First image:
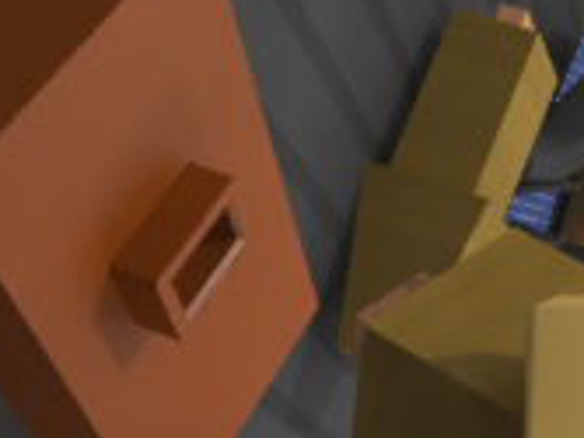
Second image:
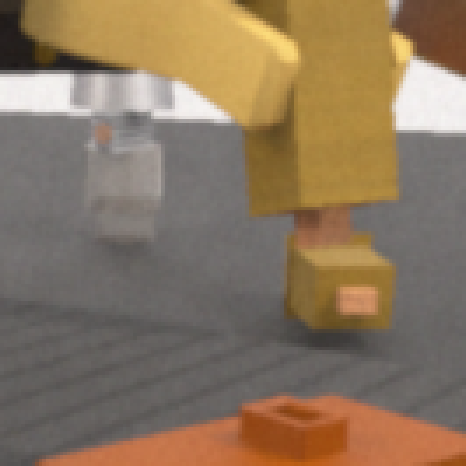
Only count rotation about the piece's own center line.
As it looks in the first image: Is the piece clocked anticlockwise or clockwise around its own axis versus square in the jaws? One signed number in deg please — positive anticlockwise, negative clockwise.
-25
